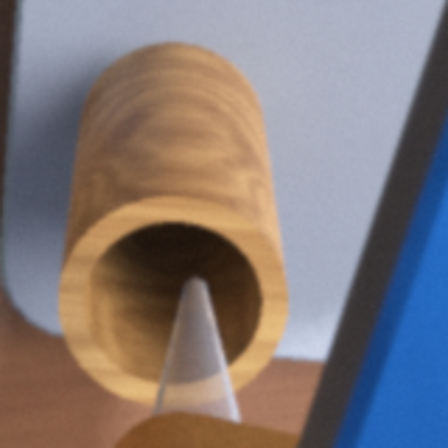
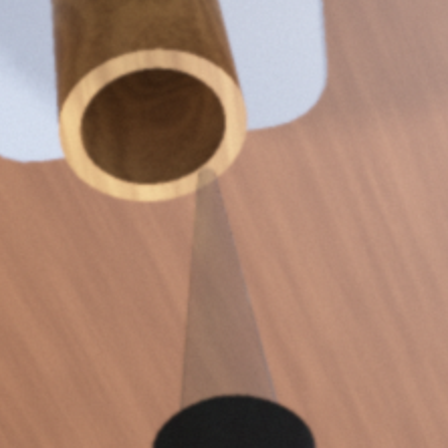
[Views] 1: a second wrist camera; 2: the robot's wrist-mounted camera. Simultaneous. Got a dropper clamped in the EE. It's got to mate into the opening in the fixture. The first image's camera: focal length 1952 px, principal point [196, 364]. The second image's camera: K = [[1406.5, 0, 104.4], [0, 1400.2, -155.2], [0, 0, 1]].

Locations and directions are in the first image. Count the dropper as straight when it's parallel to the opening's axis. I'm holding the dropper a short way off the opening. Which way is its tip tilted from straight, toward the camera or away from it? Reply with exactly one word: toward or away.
toward

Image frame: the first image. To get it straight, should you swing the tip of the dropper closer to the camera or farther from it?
farther
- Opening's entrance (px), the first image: [173, 304]

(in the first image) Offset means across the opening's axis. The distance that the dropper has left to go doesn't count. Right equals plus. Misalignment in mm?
2 mm

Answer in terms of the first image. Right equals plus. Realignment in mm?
-2 mm
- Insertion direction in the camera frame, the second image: [-0.07, -0.45, 0.89]
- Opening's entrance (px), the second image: [153, 127]
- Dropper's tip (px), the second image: [206, 174]
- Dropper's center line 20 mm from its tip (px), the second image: [221, 323]
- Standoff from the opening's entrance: 0.007 m
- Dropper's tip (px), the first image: [195, 288]
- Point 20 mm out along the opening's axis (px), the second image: [174, 263]

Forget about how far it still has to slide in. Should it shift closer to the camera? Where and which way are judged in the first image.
No

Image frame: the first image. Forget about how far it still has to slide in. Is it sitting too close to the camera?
Yes
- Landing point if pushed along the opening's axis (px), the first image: [194, 256]
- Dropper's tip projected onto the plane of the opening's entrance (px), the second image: [198, 130]
